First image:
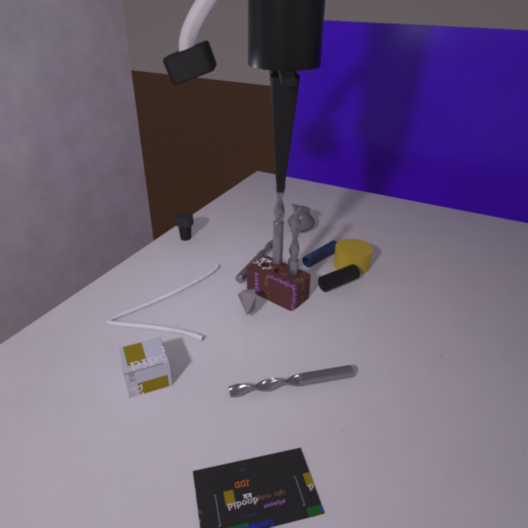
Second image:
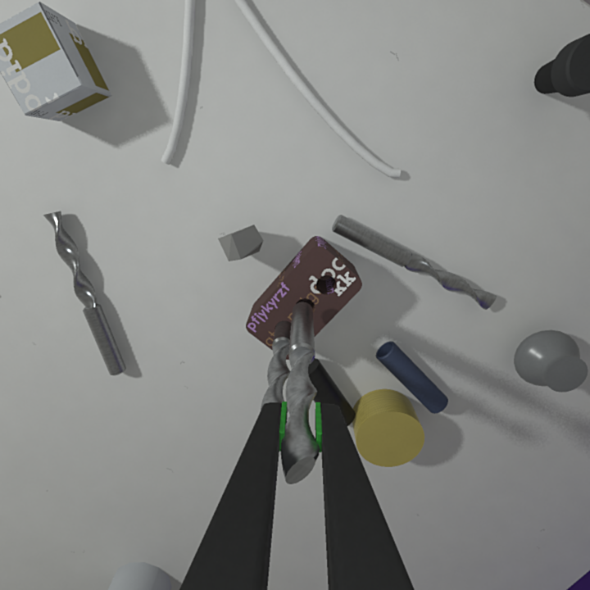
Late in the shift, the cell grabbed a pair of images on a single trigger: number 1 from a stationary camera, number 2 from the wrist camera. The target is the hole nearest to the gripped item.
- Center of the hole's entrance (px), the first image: (279, 270)
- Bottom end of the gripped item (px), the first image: (277, 262)
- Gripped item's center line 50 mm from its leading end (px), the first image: (278, 223)
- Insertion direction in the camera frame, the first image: [-0.01, 0.85, 0.53]
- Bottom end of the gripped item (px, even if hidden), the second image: (302, 310)
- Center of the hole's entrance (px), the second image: (305, 307)
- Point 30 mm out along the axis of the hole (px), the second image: (304, 328)
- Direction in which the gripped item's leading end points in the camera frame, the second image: [0.03, -0.33, 0.94]
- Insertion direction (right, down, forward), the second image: [0.03, -0.33, 0.94]
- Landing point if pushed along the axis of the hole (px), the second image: (302, 303)
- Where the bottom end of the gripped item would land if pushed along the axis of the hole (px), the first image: (276, 271)
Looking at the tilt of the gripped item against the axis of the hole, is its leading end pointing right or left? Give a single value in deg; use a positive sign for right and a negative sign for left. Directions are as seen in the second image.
0
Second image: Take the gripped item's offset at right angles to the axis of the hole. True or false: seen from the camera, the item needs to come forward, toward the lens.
False
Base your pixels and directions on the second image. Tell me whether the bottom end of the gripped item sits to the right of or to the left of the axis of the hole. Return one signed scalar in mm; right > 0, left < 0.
-1.4
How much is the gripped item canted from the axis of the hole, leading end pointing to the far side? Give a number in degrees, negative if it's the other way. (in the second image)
0
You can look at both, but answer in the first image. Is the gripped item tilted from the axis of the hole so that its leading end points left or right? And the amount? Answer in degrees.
0°
